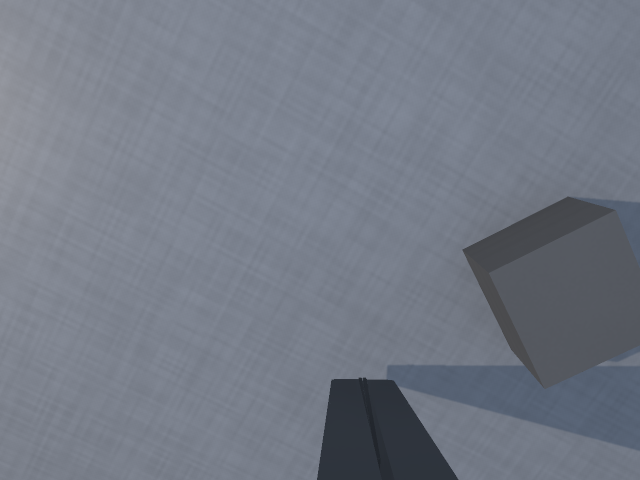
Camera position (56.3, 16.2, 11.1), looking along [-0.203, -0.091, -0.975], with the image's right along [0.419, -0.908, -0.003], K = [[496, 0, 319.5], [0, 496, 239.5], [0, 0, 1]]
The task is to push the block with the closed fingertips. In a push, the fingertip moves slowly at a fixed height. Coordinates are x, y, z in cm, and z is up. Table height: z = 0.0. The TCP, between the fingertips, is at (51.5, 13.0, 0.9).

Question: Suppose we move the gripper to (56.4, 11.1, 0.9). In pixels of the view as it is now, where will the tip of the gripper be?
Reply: (543, 228)

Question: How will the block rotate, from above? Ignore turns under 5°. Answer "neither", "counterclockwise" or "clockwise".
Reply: clockwise
